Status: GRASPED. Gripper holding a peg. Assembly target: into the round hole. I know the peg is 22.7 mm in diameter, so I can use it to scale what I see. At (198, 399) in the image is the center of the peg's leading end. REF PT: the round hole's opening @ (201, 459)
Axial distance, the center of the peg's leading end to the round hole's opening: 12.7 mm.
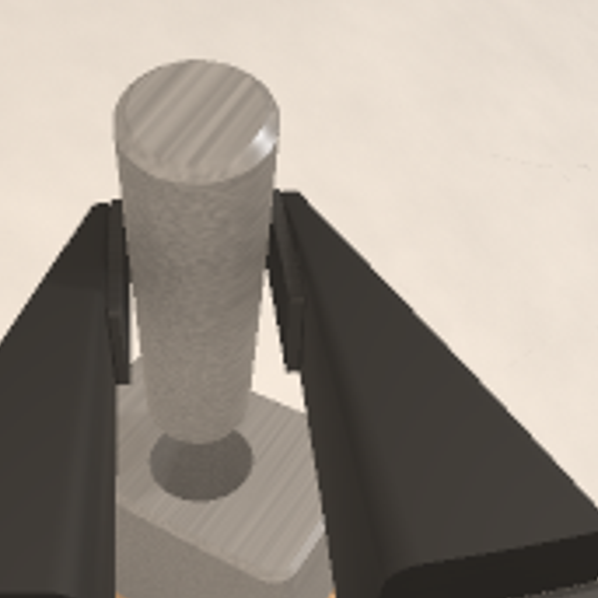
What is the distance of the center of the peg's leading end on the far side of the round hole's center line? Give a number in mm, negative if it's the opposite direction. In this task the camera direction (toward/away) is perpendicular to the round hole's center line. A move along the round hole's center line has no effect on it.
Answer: 7

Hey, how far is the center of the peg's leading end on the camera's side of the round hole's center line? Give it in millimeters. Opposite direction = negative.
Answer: -7

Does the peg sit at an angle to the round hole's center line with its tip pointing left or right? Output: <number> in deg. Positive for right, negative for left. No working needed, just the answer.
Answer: -1.1

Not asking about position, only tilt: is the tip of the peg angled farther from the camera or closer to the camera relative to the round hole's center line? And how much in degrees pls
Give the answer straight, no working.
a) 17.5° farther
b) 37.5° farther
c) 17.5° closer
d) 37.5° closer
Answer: a

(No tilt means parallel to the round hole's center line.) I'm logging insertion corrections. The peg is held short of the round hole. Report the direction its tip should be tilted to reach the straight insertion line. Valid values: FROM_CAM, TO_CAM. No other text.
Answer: TO_CAM

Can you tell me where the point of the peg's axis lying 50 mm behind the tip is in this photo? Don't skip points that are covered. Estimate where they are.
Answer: (197, 282)

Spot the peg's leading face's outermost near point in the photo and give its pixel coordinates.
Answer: (199, 438)

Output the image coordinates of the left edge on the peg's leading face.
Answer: (156, 401)

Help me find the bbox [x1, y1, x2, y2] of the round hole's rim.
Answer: [149, 421, 252, 501]

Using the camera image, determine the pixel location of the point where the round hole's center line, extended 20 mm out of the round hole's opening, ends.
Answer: (198, 402)

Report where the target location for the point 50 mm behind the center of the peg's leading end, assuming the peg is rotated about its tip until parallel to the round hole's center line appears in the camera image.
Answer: (188, 220)

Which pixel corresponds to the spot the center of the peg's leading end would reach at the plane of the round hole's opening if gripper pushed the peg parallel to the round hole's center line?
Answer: (199, 435)

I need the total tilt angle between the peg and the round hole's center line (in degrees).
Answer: 17.6°
